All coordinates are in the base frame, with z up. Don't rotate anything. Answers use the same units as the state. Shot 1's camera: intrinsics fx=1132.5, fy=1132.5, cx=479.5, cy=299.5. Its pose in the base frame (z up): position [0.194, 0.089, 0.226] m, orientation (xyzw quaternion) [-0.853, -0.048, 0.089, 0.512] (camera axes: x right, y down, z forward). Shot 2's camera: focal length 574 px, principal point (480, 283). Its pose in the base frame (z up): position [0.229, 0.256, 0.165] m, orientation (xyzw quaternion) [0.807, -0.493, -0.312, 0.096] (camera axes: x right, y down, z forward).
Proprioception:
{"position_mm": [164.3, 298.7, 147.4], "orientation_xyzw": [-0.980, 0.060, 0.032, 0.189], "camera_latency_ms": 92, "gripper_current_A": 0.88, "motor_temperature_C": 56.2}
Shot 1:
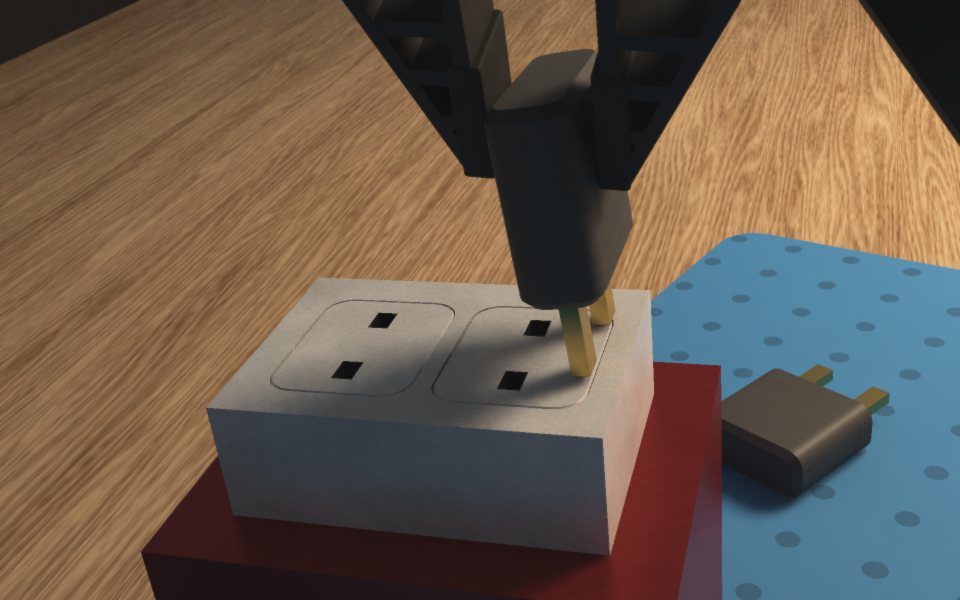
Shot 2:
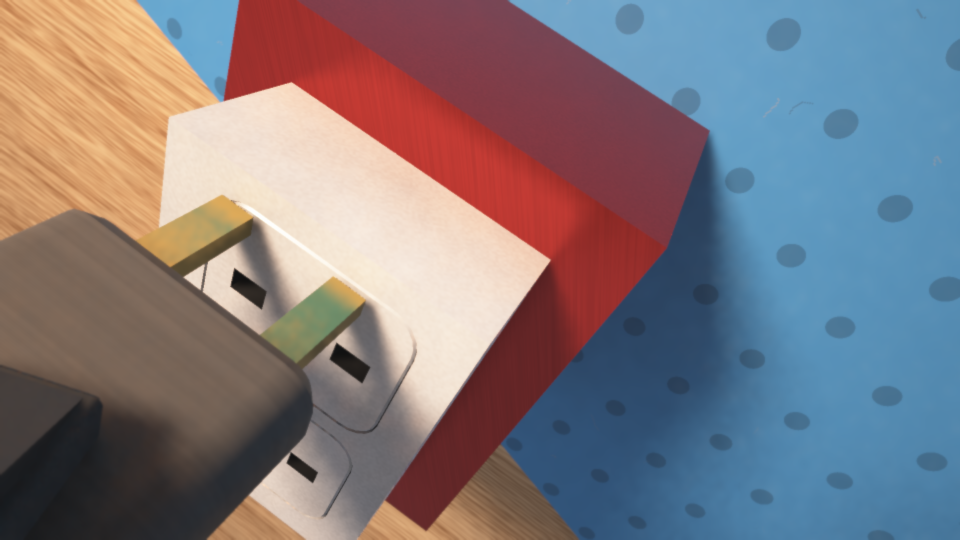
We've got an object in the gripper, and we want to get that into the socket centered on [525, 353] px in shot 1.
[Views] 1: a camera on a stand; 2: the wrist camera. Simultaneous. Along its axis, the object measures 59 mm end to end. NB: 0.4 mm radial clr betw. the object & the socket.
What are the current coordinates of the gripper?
[164.3, 298.7, 147.4]
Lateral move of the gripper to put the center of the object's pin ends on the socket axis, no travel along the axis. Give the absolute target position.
[149.7, 295.8, 147.4]
